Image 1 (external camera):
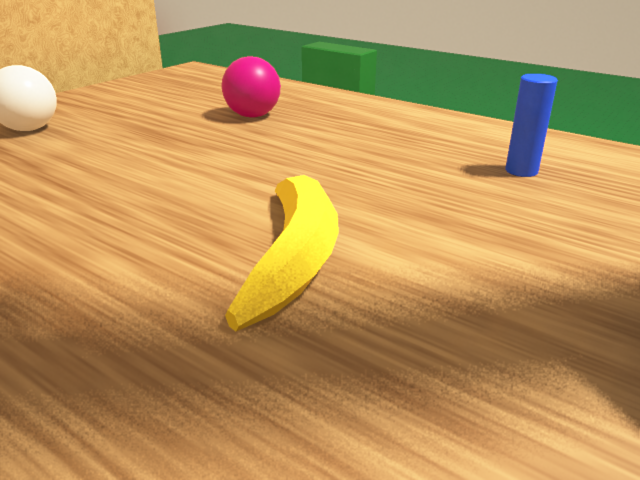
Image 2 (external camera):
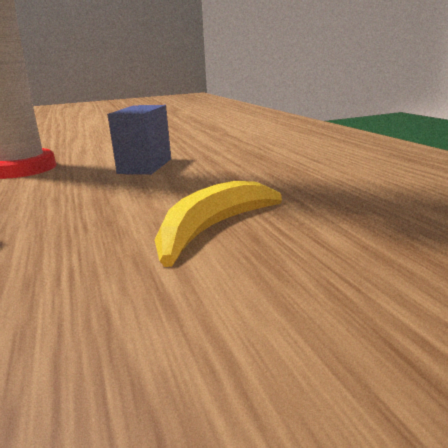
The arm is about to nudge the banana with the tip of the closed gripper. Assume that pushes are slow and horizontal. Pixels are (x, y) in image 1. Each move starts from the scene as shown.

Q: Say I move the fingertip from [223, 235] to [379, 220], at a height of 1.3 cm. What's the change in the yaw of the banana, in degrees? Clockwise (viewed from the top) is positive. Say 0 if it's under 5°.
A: 39

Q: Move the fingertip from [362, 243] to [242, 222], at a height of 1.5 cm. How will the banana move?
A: It slides, and turns clockwise by about 45° (seen from above).

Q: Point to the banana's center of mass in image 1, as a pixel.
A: [299, 232]
